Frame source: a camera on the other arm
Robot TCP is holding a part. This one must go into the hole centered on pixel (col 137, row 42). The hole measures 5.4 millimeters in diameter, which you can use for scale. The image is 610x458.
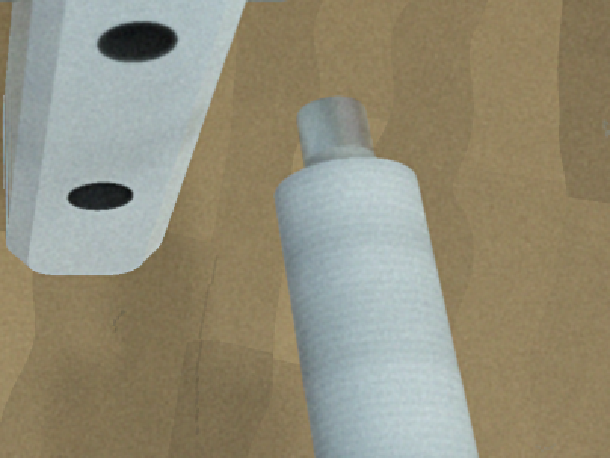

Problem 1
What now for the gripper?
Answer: Shift the part 13 mm left and 9 mm towards the camera. Then slide it straight in.
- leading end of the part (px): (330, 112)
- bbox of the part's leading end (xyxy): [295, 95, 364, 128]
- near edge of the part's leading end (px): (329, 95)
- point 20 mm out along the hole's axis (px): (161, 302)
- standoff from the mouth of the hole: 3 mm
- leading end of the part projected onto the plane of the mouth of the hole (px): (324, 78)
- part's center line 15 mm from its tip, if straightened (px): (363, 302)
